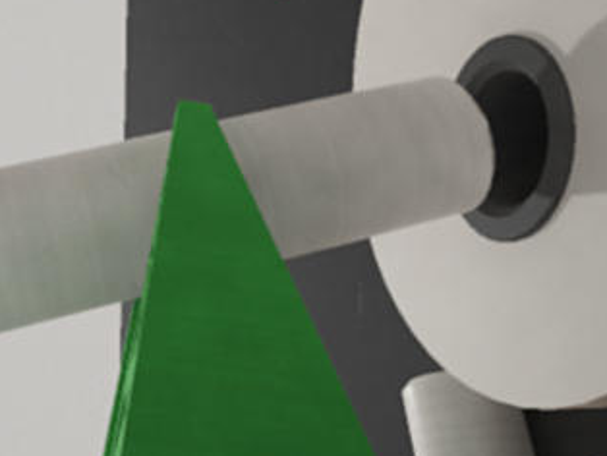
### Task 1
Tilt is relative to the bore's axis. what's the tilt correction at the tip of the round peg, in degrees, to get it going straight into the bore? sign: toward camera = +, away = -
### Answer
+4°
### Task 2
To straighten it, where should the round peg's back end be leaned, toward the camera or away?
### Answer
It should be leaned away from the camera.
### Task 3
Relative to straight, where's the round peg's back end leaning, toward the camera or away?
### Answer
It's leaning toward the camera.
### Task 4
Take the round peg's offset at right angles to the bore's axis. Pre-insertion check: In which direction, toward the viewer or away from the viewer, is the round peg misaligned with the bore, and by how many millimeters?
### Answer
Toward the viewer, 1.3 mm
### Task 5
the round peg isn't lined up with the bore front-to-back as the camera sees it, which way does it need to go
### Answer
back, away from the camera
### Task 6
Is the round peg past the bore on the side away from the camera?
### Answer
No
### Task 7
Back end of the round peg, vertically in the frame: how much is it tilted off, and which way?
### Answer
13°, down
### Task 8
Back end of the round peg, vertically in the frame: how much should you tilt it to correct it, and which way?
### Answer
13°, up
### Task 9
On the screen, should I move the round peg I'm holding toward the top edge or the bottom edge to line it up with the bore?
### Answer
top
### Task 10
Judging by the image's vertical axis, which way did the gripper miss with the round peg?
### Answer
Down
